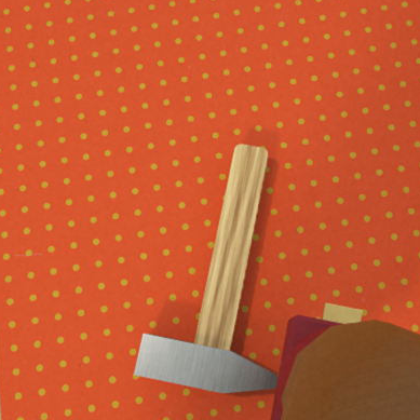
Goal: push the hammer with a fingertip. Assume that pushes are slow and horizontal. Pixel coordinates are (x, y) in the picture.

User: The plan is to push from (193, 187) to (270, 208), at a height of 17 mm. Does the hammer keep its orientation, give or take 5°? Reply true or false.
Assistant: false
